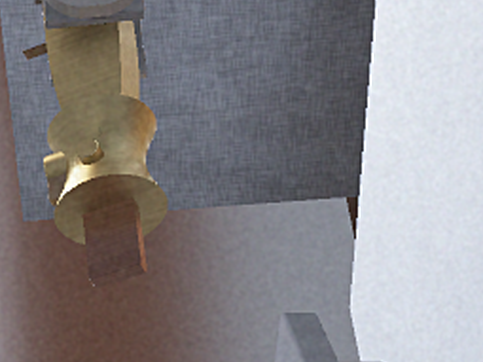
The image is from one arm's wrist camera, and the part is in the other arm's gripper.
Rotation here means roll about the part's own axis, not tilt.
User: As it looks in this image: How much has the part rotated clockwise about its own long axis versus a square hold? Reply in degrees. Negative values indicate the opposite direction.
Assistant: -20

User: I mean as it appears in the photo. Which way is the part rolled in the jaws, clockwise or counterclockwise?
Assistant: counterclockwise

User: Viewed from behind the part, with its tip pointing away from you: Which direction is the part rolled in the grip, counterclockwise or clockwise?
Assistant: clockwise

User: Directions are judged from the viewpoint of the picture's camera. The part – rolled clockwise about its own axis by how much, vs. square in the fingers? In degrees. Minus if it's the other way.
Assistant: -20
